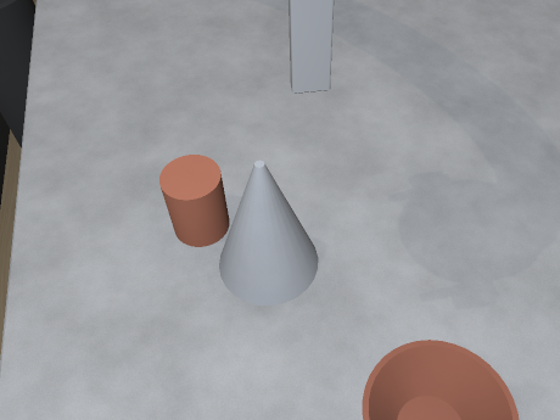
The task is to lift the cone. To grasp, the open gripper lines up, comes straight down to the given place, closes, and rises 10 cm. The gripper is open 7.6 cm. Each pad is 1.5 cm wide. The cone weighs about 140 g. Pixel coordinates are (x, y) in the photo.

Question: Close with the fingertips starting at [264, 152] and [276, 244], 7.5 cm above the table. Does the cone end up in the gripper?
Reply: Yes.
